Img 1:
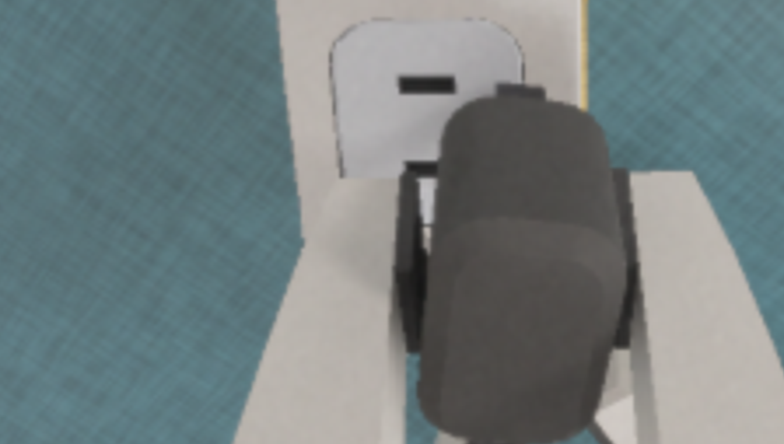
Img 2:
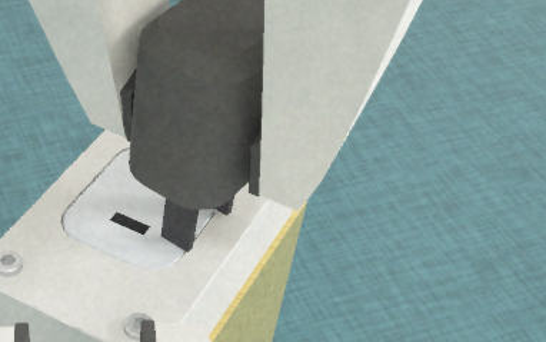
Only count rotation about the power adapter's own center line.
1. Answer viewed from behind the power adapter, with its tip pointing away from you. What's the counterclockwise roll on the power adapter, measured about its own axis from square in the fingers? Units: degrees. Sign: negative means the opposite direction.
-8

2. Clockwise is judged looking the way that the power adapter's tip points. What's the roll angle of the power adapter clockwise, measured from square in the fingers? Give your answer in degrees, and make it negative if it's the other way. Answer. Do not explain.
8

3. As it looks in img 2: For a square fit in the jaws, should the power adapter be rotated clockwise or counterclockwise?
Counterclockwise

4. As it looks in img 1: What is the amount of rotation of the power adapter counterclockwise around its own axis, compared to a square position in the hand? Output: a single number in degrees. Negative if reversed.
-8
